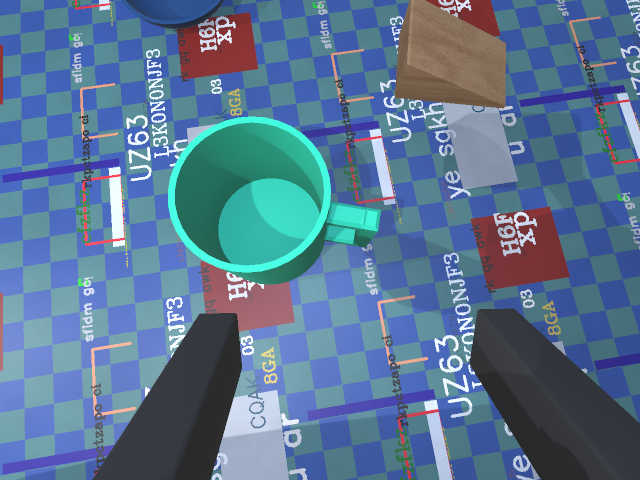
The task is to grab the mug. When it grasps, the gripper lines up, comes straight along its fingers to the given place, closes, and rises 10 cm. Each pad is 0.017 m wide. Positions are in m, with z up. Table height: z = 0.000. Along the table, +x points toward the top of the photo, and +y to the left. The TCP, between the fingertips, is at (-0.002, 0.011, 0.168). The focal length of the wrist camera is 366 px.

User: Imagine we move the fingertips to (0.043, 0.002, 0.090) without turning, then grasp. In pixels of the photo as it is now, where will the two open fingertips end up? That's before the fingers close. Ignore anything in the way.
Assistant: (294, 230) and (416, 229)

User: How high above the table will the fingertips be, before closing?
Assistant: 0.090 m

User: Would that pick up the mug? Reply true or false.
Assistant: false
